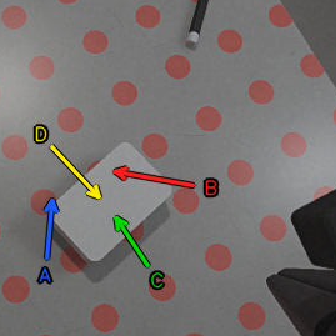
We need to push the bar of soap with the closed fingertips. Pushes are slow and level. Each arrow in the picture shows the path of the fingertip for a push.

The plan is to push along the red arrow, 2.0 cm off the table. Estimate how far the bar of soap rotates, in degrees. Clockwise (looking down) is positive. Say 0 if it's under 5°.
-26
